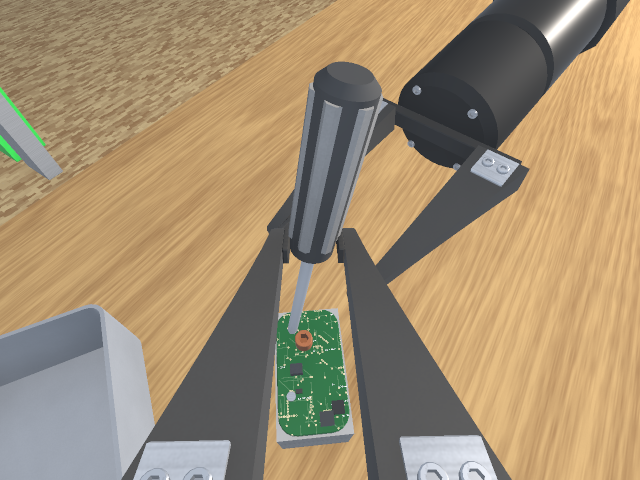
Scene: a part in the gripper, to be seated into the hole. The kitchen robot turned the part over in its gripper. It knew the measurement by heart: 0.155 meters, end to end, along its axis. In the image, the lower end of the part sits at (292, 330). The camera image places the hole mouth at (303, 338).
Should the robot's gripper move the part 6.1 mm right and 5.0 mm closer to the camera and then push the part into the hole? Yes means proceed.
No. Swing the part's tail end 9° left and 4° closer to the camera, pivoting on its tip. Roll it 9° counterclockwise, as seen from its tail end. Then make that move, and slide it straight in.
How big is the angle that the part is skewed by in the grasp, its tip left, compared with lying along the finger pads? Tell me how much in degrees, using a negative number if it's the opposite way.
+9
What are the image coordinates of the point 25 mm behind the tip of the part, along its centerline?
(296, 310)
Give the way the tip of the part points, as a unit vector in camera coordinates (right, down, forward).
[-0.16, 0.64, 0.75]
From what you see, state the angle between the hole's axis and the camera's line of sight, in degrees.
20
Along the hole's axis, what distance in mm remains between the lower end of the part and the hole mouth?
2.4 mm
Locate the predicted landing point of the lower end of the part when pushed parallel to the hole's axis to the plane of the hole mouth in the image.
(292, 331)
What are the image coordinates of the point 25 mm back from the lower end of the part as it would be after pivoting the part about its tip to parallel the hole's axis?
(289, 313)
